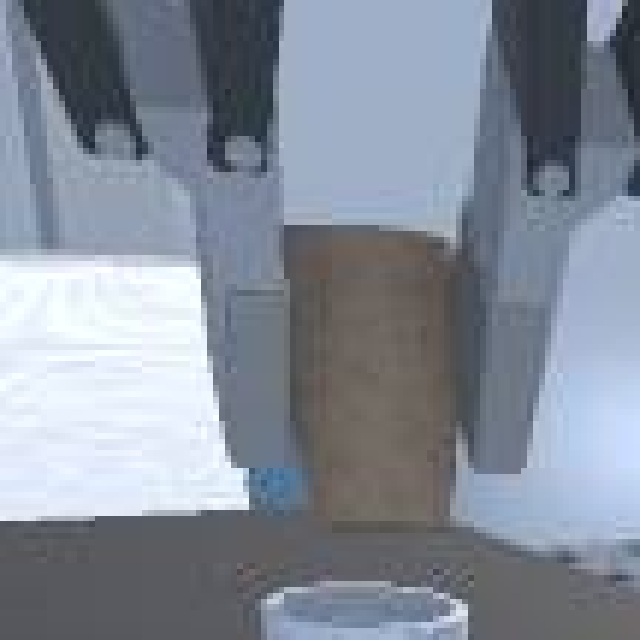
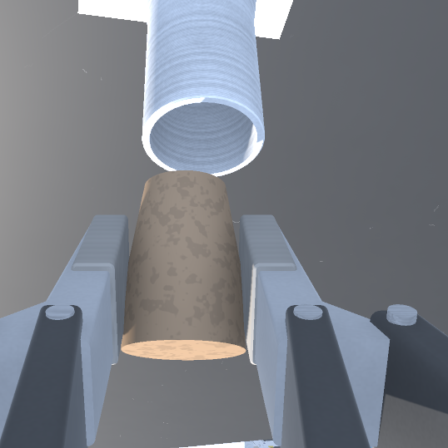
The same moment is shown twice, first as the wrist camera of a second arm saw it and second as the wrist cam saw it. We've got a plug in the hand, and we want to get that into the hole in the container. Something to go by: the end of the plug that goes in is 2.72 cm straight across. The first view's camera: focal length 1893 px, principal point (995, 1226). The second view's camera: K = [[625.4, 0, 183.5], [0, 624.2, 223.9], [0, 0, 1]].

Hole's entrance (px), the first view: (365, 604)
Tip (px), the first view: (385, 528)
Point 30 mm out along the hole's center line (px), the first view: (350, 402)
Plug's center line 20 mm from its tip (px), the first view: (372, 393)
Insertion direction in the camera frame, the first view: [-0.09, 0.86, 0.50]
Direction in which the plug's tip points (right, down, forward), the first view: [0.00, 0.95, 0.30]
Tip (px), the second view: (185, 187)
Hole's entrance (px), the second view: (203, 140)
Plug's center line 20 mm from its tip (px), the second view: (184, 262)
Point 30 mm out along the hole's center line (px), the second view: (205, 239)
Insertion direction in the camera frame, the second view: [0.00, -0.83, 0.56]
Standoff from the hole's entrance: 1.06 cm
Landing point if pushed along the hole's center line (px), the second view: (185, 155)
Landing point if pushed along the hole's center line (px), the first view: (389, 596)

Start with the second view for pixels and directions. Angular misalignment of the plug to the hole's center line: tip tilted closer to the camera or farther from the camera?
Closer

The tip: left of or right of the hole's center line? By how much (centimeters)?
0.48 cm left

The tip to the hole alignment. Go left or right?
Right

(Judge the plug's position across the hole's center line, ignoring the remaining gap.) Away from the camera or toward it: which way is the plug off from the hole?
away

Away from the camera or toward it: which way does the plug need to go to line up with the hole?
toward

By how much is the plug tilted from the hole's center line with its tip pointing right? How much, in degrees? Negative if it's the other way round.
1
